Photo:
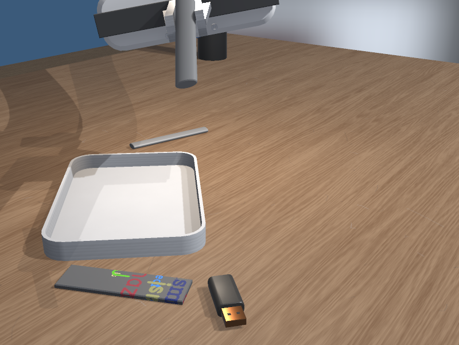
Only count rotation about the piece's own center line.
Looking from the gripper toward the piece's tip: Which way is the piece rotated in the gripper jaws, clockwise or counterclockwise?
clockwise

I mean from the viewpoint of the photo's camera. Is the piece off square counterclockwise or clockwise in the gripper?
counterclockwise
